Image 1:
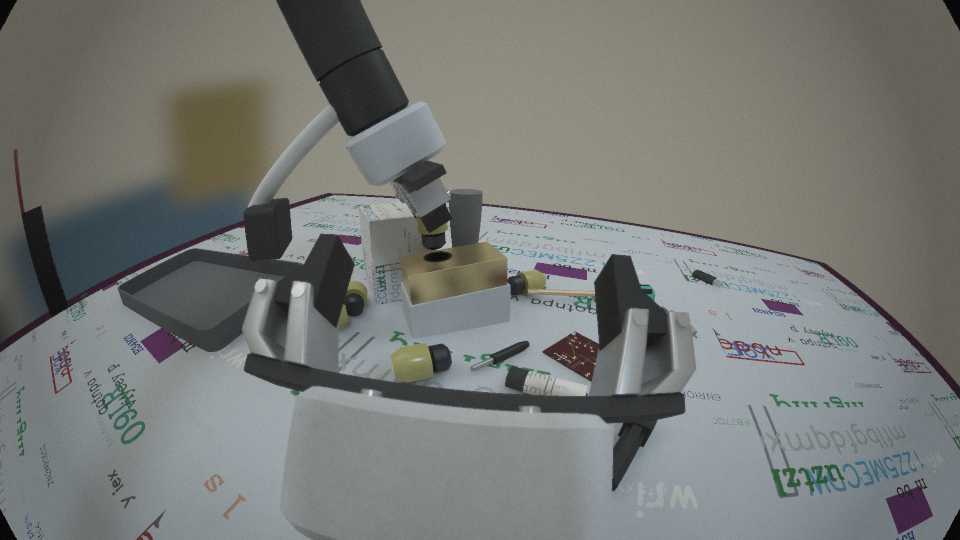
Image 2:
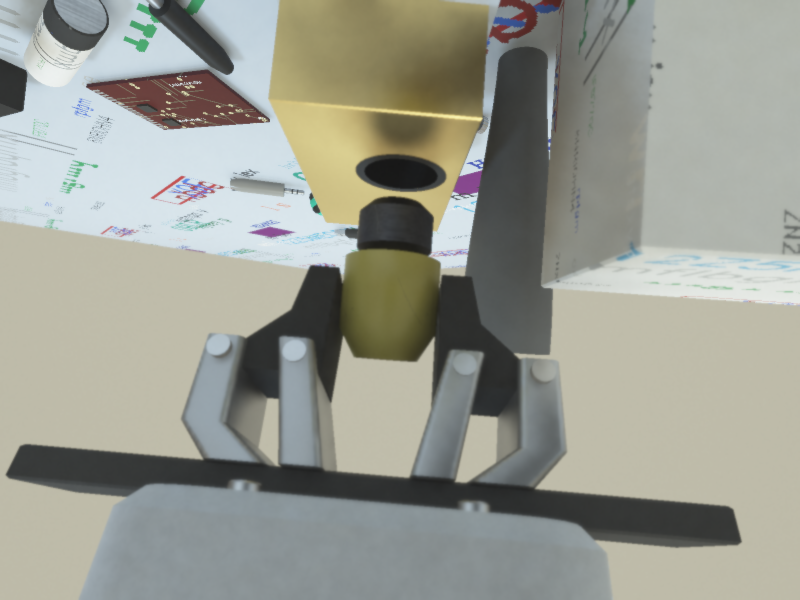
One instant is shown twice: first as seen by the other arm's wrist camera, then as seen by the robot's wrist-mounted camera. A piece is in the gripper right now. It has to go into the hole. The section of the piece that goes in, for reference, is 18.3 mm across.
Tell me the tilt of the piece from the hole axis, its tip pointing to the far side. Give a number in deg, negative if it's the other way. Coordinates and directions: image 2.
0.0
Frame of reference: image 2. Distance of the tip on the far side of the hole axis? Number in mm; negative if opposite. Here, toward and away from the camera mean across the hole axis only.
-2
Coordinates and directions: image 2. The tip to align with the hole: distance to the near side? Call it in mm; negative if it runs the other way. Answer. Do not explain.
-2
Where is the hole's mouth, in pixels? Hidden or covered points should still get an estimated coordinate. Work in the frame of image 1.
(437, 256)
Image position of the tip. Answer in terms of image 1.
(434, 246)
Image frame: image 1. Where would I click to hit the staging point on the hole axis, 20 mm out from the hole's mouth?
(435, 232)
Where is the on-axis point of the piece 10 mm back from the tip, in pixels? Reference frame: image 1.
(433, 234)
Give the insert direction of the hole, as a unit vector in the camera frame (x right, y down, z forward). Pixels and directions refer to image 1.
[0.04, 0.91, 0.42]
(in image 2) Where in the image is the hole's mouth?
(400, 174)
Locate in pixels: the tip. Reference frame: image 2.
(397, 205)
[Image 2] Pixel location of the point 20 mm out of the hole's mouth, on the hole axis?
(394, 252)
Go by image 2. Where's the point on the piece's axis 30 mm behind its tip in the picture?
(388, 327)
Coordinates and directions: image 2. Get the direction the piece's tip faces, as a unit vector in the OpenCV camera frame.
[0.08, -0.99, 0.11]
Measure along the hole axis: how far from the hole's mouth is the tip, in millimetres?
9 mm
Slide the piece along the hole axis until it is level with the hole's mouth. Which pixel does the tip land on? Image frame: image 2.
(400, 171)
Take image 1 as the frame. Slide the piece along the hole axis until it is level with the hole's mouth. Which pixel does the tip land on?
(435, 257)
